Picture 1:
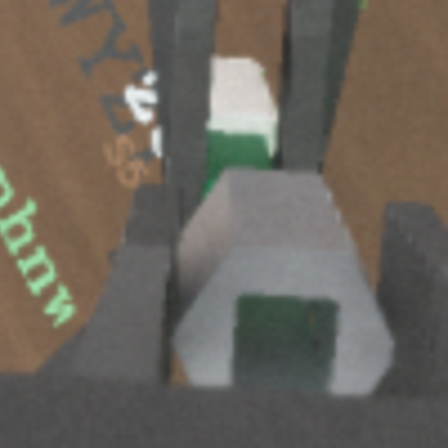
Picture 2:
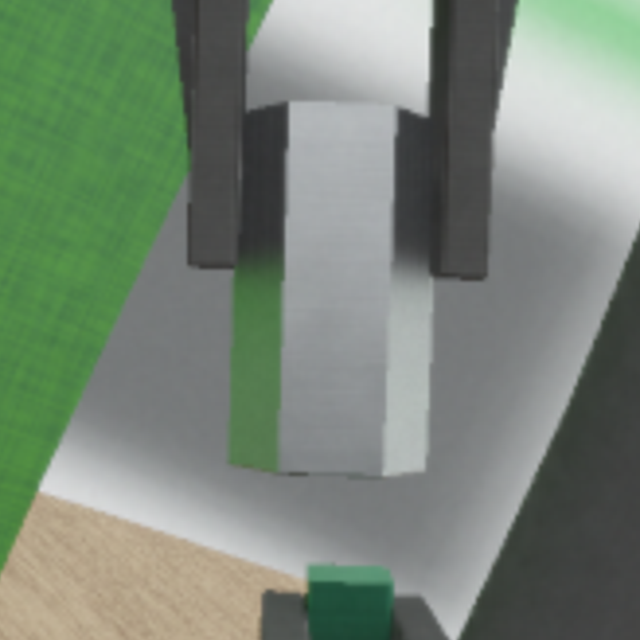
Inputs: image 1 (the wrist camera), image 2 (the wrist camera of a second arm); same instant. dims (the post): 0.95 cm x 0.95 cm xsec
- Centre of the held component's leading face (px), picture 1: [267, 249]
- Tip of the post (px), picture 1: [240, 219]
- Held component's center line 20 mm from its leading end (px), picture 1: [275, 292]
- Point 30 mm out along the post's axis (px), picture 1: [246, 269]
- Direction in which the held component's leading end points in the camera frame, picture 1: [-0.01, -0.27, 0.96]
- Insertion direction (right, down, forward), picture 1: [0.00, -0.23, 0.97]
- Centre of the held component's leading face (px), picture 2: [327, 468]
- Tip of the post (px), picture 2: [349, 573]
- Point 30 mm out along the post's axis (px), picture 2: [362, 306]
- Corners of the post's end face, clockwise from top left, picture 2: [306, 563], [388, 567], [395, 584], [308, 581]
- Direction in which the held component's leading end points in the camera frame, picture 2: [-0.03, 0.97, 0.23]
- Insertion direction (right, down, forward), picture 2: [-0.04, 0.96, 0.27]
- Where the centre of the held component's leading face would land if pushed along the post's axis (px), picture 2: [322, 570]
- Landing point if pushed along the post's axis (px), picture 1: [264, 230]
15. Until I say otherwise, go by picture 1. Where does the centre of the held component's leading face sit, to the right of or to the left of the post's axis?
Right
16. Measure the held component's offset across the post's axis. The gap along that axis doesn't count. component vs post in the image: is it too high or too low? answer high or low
low
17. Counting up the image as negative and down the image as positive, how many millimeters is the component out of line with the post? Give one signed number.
+1.4 mm
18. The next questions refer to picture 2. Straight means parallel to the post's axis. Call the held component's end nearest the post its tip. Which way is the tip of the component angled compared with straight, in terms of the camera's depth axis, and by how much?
Toward the camera, 2°
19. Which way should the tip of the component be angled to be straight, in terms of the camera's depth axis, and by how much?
Away from the camera, 2°
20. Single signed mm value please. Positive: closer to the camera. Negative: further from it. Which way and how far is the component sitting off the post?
-1.1
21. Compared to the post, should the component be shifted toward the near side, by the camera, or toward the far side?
Toward the near side, 1.1 mm.
